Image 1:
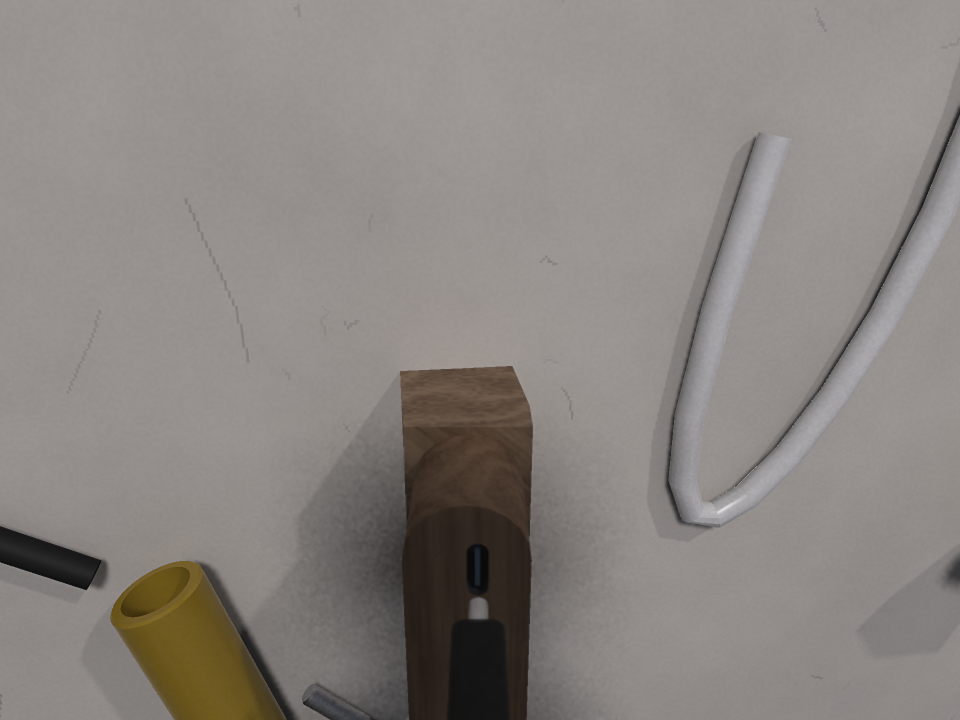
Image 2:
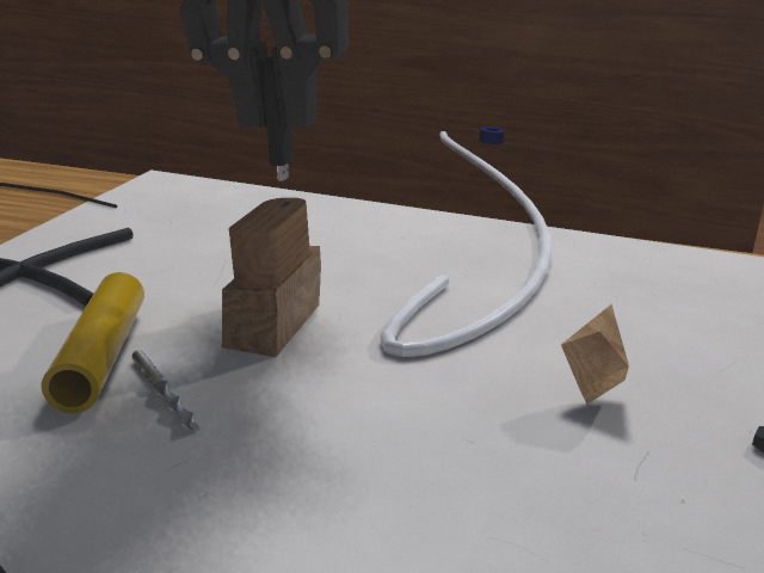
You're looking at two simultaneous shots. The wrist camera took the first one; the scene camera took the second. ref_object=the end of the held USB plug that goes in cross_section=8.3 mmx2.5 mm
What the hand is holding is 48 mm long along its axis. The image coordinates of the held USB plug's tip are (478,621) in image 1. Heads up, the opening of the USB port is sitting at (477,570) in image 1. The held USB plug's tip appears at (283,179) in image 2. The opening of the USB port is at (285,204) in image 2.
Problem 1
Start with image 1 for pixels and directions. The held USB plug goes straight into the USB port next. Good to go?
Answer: Yes. It's lined up and straight, so guide it straight in.
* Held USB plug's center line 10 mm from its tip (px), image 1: (478,680)
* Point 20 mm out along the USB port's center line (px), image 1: (477,675)
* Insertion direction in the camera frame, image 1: [0.00, -0.37, 0.93]
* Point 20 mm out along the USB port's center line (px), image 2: (281,156)
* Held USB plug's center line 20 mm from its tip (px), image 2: (279,129)
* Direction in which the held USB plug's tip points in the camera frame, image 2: [0.05, 0.94, 0.35]
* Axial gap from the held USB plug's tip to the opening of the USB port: 10.6 mm
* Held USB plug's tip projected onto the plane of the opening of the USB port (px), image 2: (285,204)
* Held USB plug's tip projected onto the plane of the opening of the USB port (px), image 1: (478,571)
